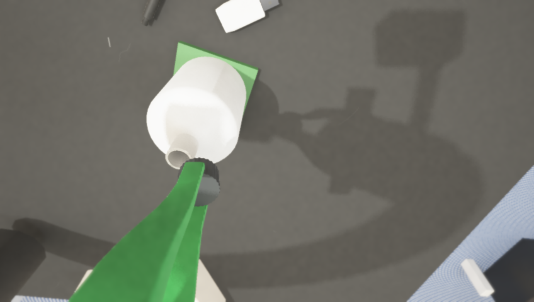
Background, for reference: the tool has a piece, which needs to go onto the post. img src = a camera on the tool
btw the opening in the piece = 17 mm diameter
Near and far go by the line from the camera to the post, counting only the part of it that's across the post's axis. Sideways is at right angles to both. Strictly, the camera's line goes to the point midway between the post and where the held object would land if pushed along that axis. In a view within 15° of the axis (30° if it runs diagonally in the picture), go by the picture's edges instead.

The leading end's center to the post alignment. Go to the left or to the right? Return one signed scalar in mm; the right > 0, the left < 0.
-12.6

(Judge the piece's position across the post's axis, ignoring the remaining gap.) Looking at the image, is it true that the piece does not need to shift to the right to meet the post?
Yes

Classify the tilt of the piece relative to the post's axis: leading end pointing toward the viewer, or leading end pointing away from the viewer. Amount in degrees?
9 degrees away

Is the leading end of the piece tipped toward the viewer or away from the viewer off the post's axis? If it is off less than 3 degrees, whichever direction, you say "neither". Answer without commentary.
Away

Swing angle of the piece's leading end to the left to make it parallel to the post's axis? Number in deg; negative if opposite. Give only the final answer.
-9

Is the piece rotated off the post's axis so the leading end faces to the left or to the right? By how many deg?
9 degrees left

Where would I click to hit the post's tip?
[179, 159]

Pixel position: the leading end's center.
[199, 173]

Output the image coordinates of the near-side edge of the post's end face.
[182, 149]

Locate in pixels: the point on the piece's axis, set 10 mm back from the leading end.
[198, 185]

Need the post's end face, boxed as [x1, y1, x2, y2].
[165, 148, 192, 169]

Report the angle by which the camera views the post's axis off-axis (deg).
42

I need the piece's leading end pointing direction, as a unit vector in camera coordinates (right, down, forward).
[-0.19, -0.51, 0.84]

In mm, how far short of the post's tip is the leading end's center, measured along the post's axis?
11.8 mm

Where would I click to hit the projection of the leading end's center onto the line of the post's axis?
[172, 173]

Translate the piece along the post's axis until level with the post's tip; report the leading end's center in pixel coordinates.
[203, 160]

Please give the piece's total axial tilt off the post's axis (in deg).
13
